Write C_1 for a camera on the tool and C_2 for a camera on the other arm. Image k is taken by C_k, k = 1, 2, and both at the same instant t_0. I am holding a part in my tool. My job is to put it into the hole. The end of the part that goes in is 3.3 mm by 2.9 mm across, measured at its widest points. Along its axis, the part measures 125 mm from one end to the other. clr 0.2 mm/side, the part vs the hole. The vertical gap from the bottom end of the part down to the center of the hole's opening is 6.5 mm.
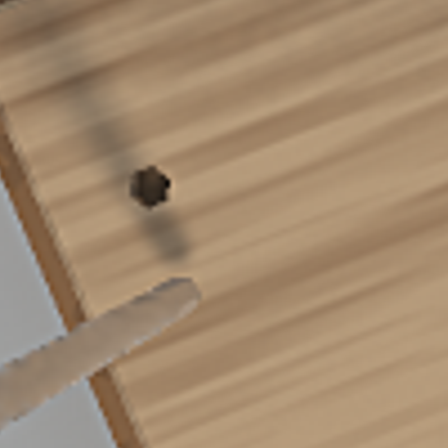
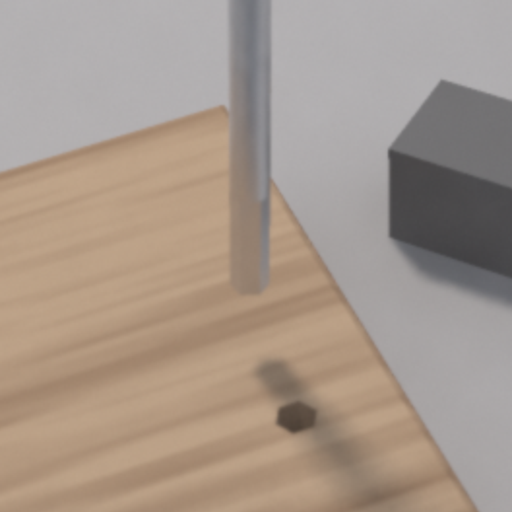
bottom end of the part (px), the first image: [182, 294]
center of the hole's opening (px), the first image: [149, 187]
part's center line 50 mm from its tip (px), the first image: [35, 377]
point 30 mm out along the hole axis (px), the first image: [89, 187]
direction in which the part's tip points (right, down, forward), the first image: [-0.08, -0.10, 0.99]
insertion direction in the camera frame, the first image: [-0.13, -0.04, 0.99]
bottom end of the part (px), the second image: [249, 285]
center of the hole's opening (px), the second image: [296, 417]
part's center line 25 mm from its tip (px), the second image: [249, 31]
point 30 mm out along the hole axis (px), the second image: [281, 136]
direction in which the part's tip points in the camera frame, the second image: [0.02, 0.70, 0.72]
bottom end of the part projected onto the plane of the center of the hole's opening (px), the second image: [253, 340]
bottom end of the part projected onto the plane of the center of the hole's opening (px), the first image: [192, 291]
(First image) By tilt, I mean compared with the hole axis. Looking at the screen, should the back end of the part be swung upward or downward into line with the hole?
upward
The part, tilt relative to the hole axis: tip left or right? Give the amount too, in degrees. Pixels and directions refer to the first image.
right, 3°
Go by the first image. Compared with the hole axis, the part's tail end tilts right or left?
left
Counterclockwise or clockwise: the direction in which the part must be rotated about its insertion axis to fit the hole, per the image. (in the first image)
counterclockwise
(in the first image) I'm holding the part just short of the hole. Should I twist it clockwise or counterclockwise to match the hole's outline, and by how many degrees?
Counterclockwise, 20 degrees.
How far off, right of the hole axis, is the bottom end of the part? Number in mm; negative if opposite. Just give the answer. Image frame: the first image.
3.5
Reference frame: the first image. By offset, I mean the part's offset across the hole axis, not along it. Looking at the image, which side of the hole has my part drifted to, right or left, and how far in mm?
Right, 3.5 mm
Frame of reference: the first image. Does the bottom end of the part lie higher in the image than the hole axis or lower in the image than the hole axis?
lower
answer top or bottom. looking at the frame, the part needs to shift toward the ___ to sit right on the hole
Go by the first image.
top
